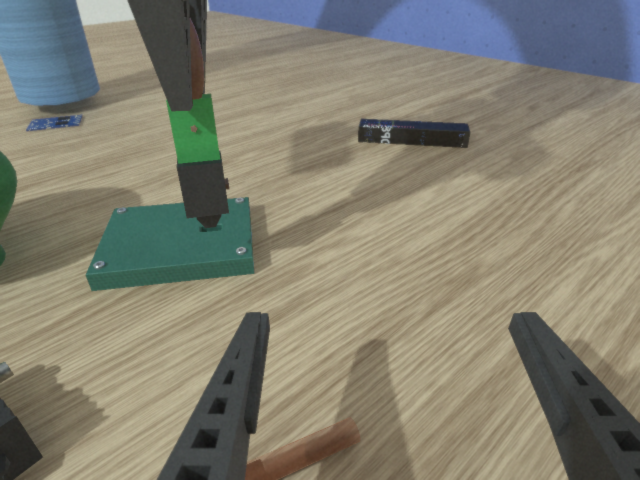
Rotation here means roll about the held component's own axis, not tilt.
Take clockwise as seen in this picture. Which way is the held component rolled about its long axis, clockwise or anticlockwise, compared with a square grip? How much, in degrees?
14° anticlockwise
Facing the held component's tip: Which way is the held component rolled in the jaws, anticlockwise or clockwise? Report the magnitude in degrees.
14° clockwise
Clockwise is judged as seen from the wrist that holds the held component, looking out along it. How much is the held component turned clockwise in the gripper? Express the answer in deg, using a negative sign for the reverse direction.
-14
